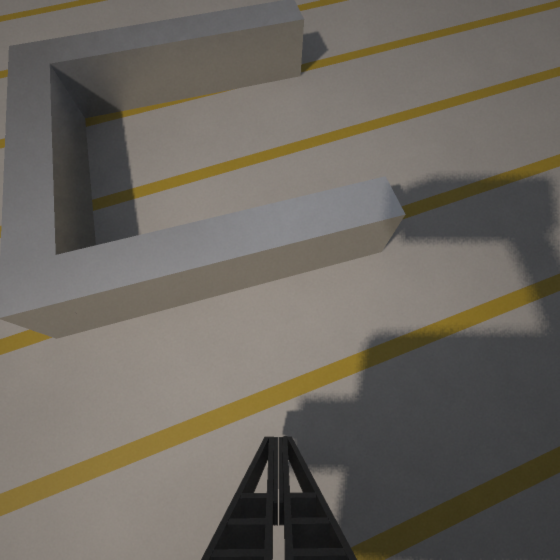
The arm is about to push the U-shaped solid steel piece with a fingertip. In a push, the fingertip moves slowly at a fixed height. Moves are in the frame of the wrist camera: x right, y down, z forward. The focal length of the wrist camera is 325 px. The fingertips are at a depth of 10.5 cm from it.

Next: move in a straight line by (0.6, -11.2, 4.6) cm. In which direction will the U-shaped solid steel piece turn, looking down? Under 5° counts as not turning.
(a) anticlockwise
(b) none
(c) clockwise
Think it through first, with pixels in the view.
The push goes from (278, 446) to (290, 154).
In the view, it goes mostly up.
The center of mass is at (155, 153). Projected to the push's height, it's at (157, 158).
The push's line passes right of the center of mass.
Pushing up, right of the center of mass, turns it counterclockwise.
Answer: a
